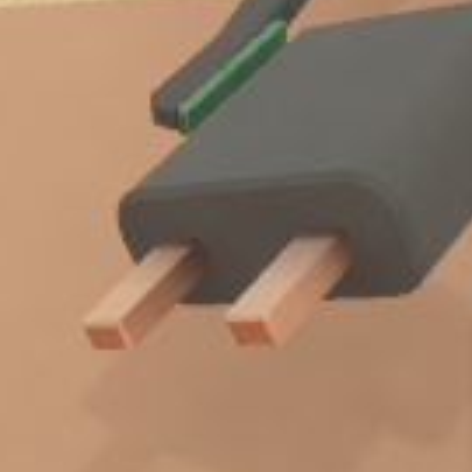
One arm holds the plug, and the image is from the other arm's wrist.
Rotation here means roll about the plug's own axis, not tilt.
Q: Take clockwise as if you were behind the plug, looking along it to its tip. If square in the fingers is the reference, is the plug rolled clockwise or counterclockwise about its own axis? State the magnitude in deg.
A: clockwise, 24°
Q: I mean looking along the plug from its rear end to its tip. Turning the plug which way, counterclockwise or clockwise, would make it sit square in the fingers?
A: counterclockwise
